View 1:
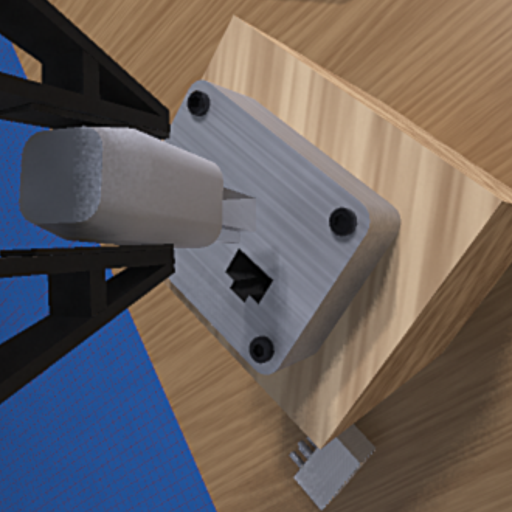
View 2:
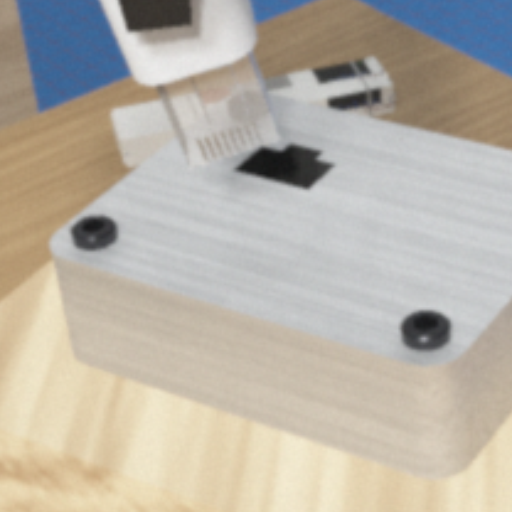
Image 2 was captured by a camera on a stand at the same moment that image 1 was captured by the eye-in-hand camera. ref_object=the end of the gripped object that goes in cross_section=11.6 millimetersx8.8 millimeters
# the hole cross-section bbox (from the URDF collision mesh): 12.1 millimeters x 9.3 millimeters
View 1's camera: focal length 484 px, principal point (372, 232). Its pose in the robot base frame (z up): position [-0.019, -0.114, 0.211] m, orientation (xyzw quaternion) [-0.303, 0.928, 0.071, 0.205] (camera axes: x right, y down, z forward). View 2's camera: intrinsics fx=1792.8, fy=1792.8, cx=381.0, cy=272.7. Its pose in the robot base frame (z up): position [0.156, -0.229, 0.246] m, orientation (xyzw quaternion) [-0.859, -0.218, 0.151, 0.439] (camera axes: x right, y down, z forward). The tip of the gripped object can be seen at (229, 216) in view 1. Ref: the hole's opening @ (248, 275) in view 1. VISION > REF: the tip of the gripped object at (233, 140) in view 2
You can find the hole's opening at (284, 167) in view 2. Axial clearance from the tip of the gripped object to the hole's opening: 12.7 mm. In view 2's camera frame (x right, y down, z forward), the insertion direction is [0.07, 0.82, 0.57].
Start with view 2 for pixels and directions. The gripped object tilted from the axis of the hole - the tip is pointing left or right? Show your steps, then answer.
Tip at (233, 140)
10 mm back along its center line: (207, 76)
If it were straight, that would be at (223, 68)
The difference has a component of 16.9 px left
At about 8.34 px/mm, that's 16.9 / 8.34 = 2.0 mm
Its tail end leans asin(2.0 / 10) = 12° that way, so its tip points right
Answer: right

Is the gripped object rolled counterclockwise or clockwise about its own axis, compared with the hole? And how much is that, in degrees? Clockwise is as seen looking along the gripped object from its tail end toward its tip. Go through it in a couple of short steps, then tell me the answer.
Across its tip, its midline runs from (188, 154) to (278, 126)
Matched to the hole, that would run from (196, 134) to (271, 146)
So it's rolled about 39° counterclockwise
Answer: 39 degrees counterclockwise

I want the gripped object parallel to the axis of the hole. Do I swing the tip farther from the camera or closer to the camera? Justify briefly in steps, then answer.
Tip at (233, 140)
10 mm back along its center line: (207, 76)
If it were straight, that would be at (223, 68)
The difference has a component of 3.7 px closer to the camera
At about 3.91 px/mm, that's 3.7 / 3.91 = 0.9 mm
Its tail end leans asin(0.9 / 10) = 5° that way, so its tip points farther from the camera
Answer: closer

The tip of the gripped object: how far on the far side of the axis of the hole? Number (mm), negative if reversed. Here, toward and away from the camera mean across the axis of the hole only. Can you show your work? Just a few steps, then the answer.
View 2: tip at (233, 140), hole at (284, 167)
View 1: tip at (229, 216), hole at (248, 275)
Let g be the gap along the axis, d the offset away from view 2's camera, and s the offset to the right in view 2
s ≈ -6.1 mm
In view 2 it looks 4.1 mm out along the axis: 0.86 g + 0.52 d + 0.01 s = 4.1
In view 1 it looks -12.3 mm across the axis (down is positive): 0.99 d - 0.13 s = -12.3
Solving: g = 12.8 mm, d = -13.2 mm
Answer: -13.2
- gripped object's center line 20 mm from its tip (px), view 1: (165, 200)
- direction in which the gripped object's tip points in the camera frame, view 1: [0.23, 0.09, 0.97]
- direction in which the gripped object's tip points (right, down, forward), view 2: [0.26, 0.72, 0.64]
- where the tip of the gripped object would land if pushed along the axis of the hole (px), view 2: (244, 226)
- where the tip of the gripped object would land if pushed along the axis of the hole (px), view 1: (269, 217)

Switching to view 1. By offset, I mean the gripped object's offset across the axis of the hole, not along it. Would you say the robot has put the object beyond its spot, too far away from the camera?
No
